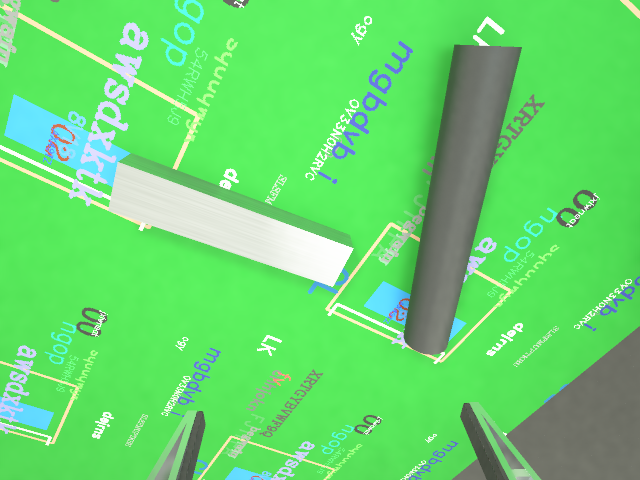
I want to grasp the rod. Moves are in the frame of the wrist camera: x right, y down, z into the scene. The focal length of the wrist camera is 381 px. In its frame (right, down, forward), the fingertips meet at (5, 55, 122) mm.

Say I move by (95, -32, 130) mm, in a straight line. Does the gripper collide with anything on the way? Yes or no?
No

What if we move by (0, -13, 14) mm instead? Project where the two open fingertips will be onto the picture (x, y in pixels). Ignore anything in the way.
(217, 362) and (446, 356)

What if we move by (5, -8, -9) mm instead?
(213, 405) and (490, 397)

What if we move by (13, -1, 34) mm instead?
(263, 375) and (462, 369)

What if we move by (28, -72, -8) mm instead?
(291, 184) and (564, 183)

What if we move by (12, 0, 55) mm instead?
(266, 361) and (442, 357)

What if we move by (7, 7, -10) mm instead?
(217, 457) and (495, 447)
